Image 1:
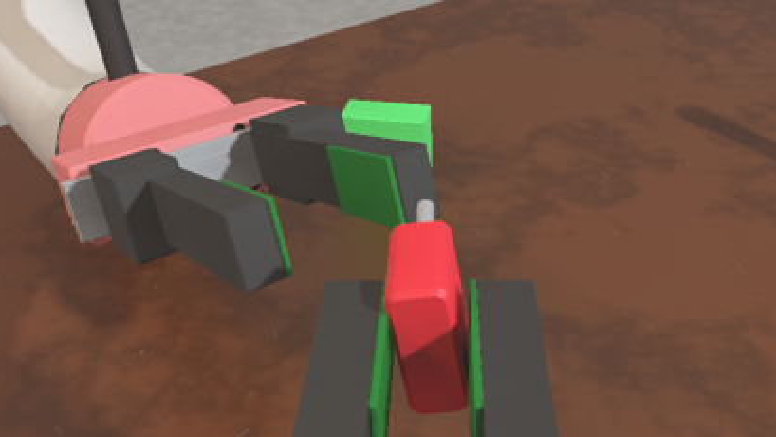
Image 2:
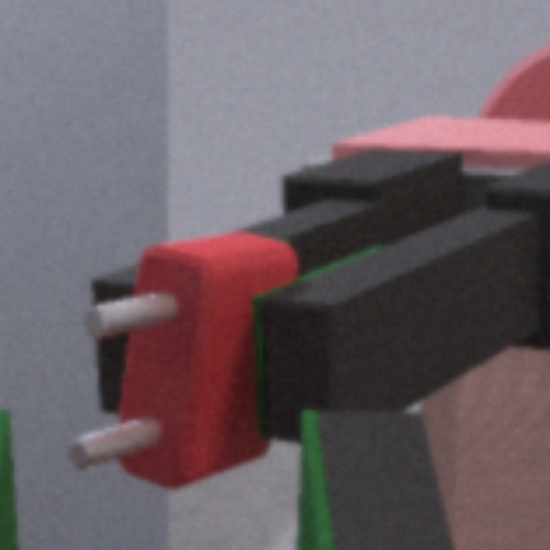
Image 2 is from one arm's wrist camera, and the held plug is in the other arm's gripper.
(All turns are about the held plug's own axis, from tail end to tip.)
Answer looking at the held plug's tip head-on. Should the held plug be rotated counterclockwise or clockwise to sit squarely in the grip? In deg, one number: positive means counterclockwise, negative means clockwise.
8
